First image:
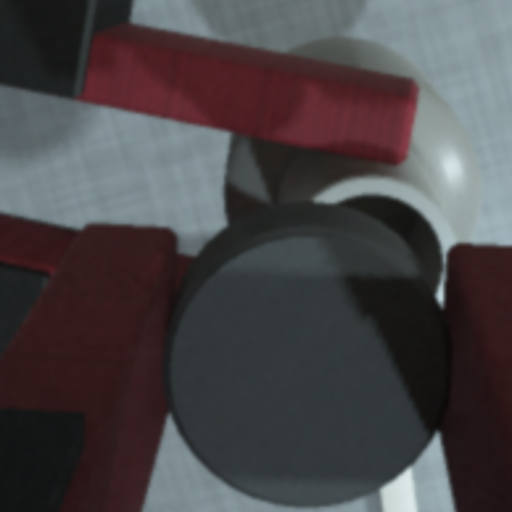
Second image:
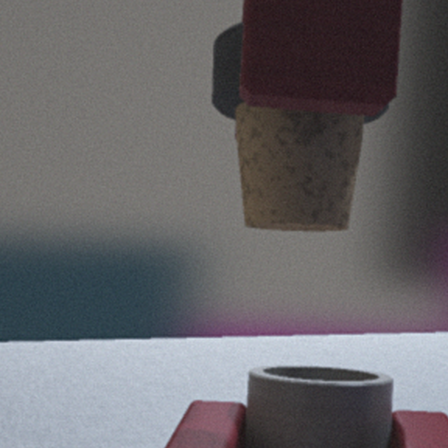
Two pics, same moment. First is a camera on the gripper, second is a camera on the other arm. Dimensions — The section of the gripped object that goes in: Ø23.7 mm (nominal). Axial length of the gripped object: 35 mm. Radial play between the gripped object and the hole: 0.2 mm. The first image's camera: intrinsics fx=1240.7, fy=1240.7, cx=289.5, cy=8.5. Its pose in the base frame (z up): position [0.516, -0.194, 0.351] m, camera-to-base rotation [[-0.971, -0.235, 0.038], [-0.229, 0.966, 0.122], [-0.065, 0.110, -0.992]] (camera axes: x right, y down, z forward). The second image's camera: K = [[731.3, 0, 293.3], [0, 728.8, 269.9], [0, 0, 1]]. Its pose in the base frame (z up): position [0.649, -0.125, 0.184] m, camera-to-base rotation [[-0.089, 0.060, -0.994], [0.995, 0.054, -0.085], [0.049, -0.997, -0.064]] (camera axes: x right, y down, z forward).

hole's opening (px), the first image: [370, 264]
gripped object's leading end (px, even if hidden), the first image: [300, 274]
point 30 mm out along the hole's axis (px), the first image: [388, 335]
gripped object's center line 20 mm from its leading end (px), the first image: [305, 325]
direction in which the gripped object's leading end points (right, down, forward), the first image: [-0.02, -0.10, 0.99]
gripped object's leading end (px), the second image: [296, 227]
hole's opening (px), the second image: [320, 373]
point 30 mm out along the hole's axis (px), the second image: [328, 228]
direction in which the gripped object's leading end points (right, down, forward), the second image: [-0.03, 1.00, -0.02]
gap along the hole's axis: 28.7 mm
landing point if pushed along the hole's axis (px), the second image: [288, 380]
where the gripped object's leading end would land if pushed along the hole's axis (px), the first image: [295, 215]

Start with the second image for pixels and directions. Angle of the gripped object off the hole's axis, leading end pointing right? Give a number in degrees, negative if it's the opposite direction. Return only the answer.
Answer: 1

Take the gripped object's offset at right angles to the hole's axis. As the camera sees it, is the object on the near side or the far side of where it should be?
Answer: the near side

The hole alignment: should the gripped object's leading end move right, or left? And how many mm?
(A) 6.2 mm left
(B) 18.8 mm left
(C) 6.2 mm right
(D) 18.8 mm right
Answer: C

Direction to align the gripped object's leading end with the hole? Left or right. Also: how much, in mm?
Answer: right, 6.2 mm
